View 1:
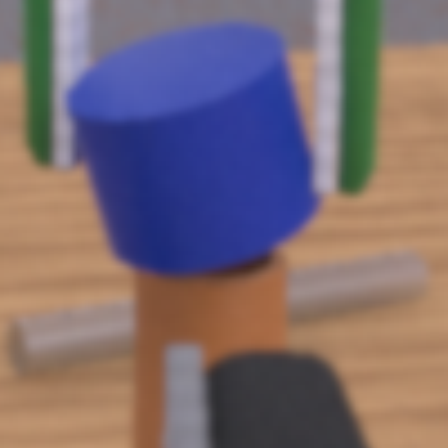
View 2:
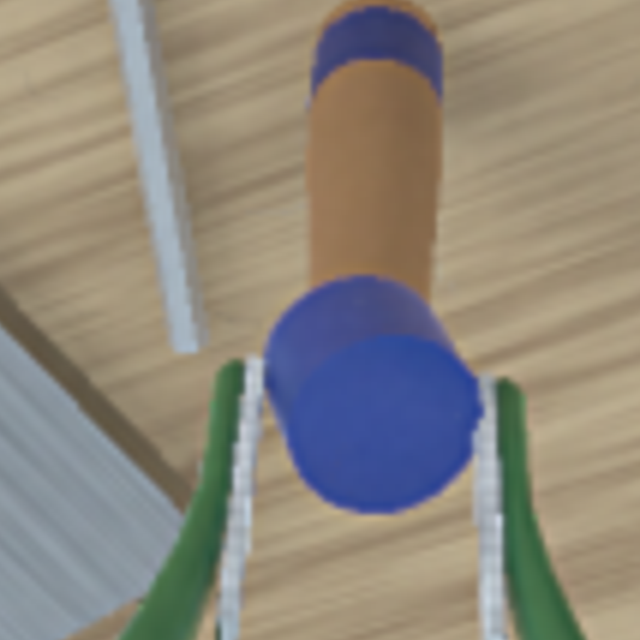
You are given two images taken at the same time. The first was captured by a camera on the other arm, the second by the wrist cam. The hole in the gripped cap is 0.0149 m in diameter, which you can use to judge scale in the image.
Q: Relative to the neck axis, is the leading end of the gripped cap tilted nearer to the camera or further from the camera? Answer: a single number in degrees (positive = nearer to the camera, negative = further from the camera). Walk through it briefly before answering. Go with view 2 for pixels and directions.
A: Leading end at [354, 361]
10 mm back along its center line: [377, 407]
If it were straight, that would be at [351, 424]
The difference has a component of 14.9 px nearer to the camera
At about 8.77 px/mm, that's 14.9 / 8.77 = 1.7 mm
Its tail end leans asin(1.7 / 10) = 10° that way, so its leading end points further from the camera
Answer: -10
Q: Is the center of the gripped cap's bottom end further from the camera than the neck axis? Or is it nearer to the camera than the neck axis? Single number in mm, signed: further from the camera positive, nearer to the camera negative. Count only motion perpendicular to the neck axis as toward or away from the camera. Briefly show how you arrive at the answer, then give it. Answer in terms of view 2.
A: View 2: leading end at [354, 361], neck at [366, 371]
View 1: leading end at [215, 219], neck at [210, 255]
Let g be the gap along the axis, d the offset away from view 2's camera, and s the offset to the right in view 2
s ≈ -1.2 mm
In view 2 it looks -1.0 mm out along the axis: 0.58 g + 0.81 d = -1.0
In view 1 it looks 2.9 mm out along the axis: 0.94 g + 0.33 d + 0.06 s = 2.9
Solving: g = 4.8 mm, d = -4.7 mm
Answer: -4.7
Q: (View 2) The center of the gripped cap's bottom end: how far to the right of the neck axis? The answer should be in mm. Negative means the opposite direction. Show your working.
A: Leading end at [354, 361], neck at [366, 371]
Gap along the axis ≈ 4.8 mm
Pushed straight on, it lands at [355, 332]
Its miss has a component of 12.6 px to the left
Scale that way ≈ 10.16 px/mm
Offset = 12.6 / 10.16 = 1.2 mm
Answer: -1.2
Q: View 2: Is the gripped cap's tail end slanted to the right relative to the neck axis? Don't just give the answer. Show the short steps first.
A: Leading end at [354, 361]
10 mm back along its center line: [377, 407]
If it were straight, that would be at [351, 424]
The difference has a component of 25.5 px to the right
At about 10.9 px/mm, that's 25.5 / 10.9 = 2.3 mm
Its tail end leans asin(2.3 / 10) = 13° that way, so its leading end points to the left
Answer: yes
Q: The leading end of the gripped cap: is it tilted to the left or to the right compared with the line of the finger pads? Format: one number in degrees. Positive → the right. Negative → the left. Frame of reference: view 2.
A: -13
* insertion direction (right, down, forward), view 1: [0.00, 0.98, 0.20]
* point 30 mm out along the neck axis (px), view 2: [358, 574]
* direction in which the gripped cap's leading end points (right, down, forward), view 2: [-0.17, -0.34, 0.92]
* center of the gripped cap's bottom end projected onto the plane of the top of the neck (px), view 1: [214, 275]
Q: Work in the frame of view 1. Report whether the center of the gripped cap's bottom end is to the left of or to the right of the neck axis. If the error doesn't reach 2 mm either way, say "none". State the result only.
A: none
